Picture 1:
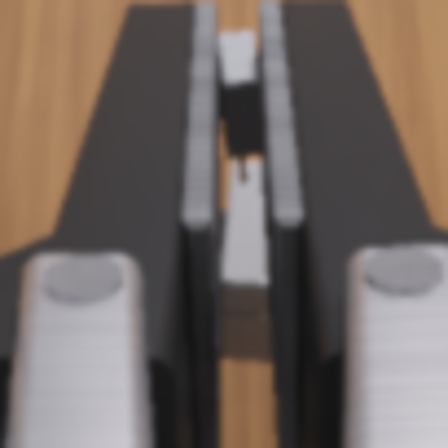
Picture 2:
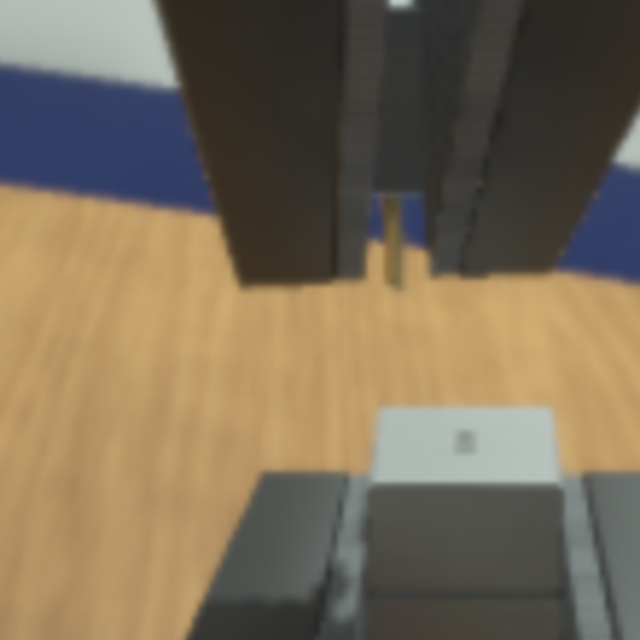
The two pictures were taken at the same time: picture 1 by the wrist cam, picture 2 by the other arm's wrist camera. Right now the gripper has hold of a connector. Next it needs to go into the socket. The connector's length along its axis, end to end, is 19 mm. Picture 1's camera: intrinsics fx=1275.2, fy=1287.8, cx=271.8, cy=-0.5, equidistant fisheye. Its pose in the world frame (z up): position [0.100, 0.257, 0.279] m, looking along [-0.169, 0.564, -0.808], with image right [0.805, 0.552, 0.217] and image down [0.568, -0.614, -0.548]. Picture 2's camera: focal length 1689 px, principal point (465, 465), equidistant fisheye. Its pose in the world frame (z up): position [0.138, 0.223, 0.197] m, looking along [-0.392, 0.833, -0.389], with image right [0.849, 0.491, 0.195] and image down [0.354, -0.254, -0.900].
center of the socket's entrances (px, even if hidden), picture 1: (283, 223)
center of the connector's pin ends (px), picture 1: (241, 169)
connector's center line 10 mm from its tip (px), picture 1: (240, 114)
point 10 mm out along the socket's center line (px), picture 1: (287, 180)
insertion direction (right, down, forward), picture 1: [-0.02, 0.60, 0.80]
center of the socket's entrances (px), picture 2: (465, 442)
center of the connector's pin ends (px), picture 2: (394, 286)
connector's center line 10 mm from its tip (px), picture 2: (390, 140)
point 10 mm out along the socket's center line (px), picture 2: (465, 304)
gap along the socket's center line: 11.3 mm
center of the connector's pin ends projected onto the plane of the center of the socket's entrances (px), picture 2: (396, 441)
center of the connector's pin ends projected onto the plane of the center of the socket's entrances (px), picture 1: (240, 219)
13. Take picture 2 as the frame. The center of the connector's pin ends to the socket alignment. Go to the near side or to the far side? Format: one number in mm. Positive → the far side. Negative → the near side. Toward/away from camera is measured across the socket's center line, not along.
-0.2
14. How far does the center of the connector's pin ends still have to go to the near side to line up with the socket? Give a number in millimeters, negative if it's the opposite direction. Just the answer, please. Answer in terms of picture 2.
0.2
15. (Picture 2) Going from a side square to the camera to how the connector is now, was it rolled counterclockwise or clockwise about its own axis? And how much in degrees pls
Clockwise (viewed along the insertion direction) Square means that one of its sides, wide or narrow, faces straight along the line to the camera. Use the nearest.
Hard to tell from this view: somewhere between 13 degrees clockwise and 43 degrees counterclockwise. A closer look or another angle would help.
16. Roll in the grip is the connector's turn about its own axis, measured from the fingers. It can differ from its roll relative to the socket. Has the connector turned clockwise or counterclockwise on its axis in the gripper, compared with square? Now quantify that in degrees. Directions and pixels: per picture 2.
Can't tell exactly from this view: probably between 5 degrees clockwise and 34 degrees counterclockwise. A closer look or another angle would help.
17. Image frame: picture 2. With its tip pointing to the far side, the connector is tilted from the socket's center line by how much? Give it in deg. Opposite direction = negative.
-3
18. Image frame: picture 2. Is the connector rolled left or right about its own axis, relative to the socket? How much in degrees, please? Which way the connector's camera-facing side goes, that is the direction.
Hard to tell from this view: probably between 2 degrees right and 41 degrees right. I'd look again from closer, or from another side.
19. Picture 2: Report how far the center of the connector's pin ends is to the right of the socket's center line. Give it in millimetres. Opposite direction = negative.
-4.8
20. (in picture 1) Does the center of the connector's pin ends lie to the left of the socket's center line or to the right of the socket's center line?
left
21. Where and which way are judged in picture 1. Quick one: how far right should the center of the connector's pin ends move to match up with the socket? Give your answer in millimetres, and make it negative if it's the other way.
4.8
